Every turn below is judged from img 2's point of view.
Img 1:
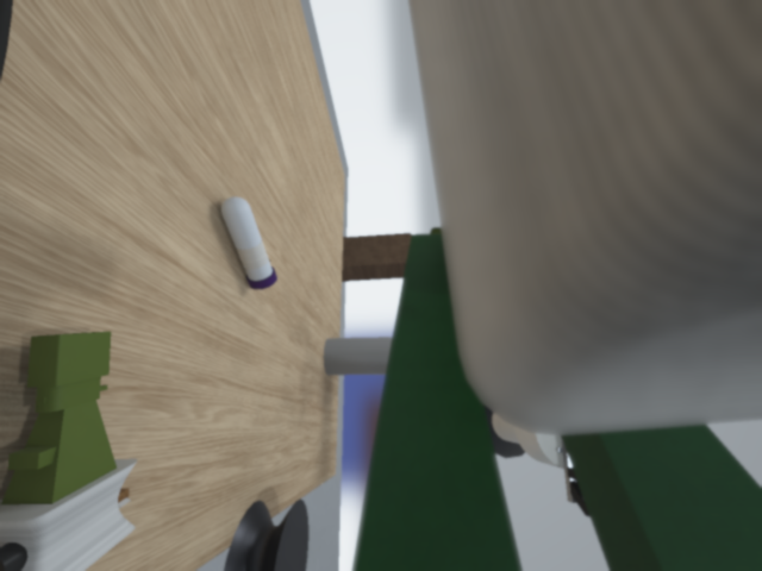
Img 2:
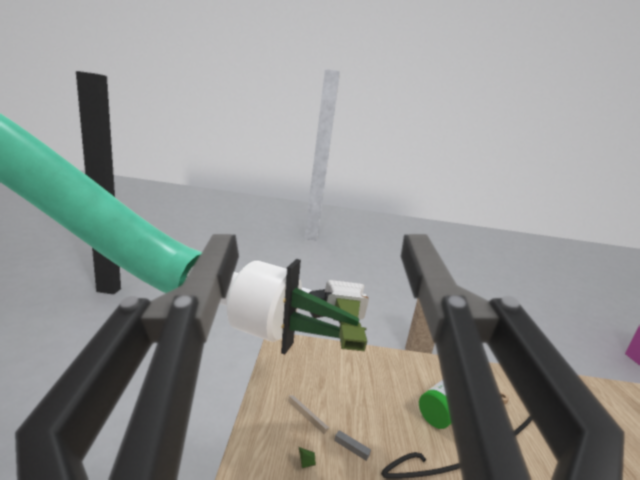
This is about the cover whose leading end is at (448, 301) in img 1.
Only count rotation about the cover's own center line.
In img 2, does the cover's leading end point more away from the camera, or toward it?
toward

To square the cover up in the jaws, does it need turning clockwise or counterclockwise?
counterclockwise
